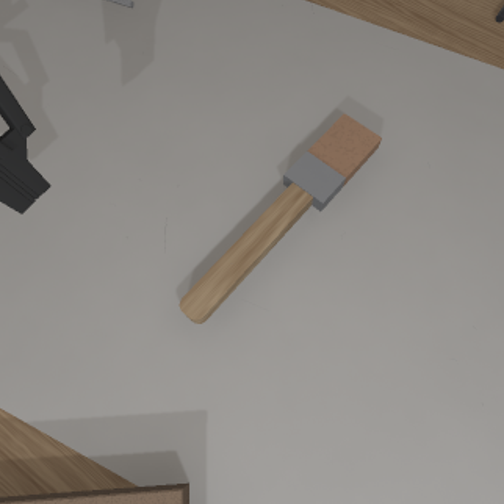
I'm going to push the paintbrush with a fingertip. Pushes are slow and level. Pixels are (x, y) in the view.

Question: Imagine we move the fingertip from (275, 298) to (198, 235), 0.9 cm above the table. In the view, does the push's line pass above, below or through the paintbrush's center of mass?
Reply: Below it

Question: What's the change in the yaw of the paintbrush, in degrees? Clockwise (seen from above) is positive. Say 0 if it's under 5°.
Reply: 29
